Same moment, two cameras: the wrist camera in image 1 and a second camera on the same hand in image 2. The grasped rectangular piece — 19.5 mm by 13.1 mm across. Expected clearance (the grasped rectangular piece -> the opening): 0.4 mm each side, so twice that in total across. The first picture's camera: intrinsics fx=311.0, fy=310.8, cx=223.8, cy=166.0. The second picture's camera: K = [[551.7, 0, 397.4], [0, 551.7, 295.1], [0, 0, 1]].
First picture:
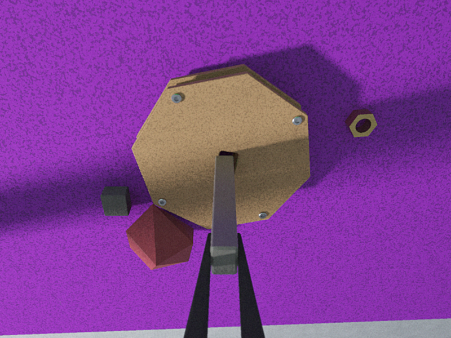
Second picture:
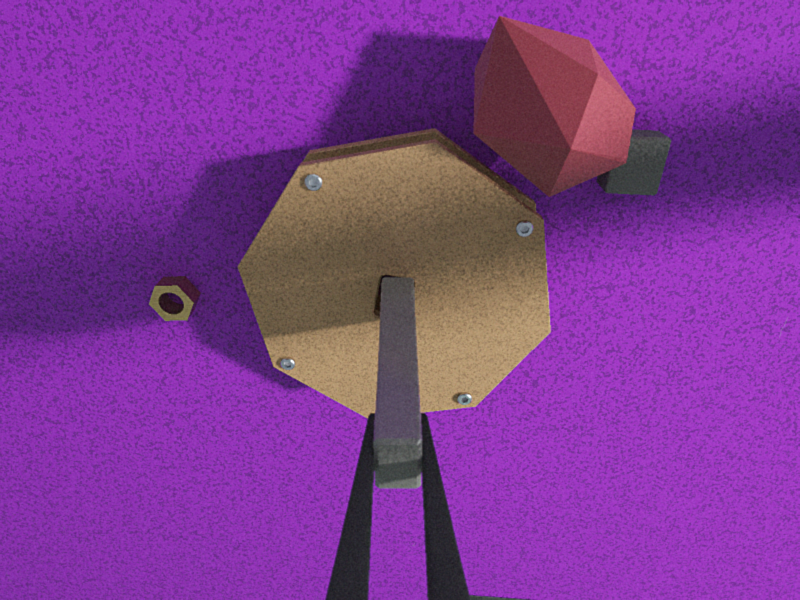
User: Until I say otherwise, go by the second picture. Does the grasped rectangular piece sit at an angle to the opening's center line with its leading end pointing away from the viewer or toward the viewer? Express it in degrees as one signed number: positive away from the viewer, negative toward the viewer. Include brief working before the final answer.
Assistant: If it were straight, the grasped rectangular piece would be seen about 29° from end-on
It's seen about 31° from end-on
Its back end leans 31 - 29 = 2° away from the viewer, so its leading end points toward the viewer
Answer: -2
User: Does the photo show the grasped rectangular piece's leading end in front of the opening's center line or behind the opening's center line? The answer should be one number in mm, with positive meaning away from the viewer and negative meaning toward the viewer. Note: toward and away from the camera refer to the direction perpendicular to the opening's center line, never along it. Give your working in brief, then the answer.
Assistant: The second picture: leading end at x=397, y=296, opening at x=393, y=299
The first picture: leading end at x=224, y=166, opening at x=226, y=164
Let g be the gap along the axis, d the offset away from the second picture's camera, and s the offset to the right in the second picture
s ≈ 1.8 mm
In the second picture it looks -1.3 mm out along the axis: 0.5 g + 0.87 d - 0.01 s = -1.3
In the first picture it looks 1.6 mm out along the axis: 0.53 g - 0.83 d - 0.15 s = 1.6
Solving: g = 0.6 mm, d = -1.8 mm
Answer: -1.8
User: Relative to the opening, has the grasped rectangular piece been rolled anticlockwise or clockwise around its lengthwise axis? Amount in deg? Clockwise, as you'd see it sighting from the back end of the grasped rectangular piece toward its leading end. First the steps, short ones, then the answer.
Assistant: Across its leading end, its midline runs from x=385, y=296 to x=410, y=296
Matched to the opening, that would run from x=385, y=294 to x=410, y=298
So it's rolled about 12° anticlockwise
Answer: Anticlockwise, 12°
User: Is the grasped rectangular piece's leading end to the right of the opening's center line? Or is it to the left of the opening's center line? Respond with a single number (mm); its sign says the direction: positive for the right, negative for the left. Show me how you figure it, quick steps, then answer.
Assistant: Leading end at x=397, y=296, opening at x=393, y=299
Gap along the axis ≈ 0.6 mm
Pushed straight in, it lands at x=397, y=295
Its miss has a component of 4.2 px to the right
Scale that way ≈ 2.38 px/mm
Offset = 4.2 / 2.38 = 1.8 mm
Answer: 1.8
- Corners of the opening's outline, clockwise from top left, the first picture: x=220, y=150, x=239, y=153, x=232, y=176, x=215, y=173
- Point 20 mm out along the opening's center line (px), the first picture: x=228, y=179
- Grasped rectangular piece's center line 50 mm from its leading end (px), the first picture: x=224, y=208
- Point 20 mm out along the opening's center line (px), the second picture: x=390, y=324
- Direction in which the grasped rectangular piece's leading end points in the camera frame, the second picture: [0.00, -0.51, 0.86]
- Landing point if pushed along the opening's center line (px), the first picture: x=224, y=166
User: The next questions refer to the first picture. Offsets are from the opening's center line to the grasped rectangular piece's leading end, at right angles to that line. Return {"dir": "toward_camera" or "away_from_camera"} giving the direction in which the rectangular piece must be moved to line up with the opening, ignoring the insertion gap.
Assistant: {"dir": "toward_camera"}
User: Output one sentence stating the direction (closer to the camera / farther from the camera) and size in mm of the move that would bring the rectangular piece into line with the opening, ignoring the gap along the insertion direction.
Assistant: Move it 1.6 mm closer to the camera.
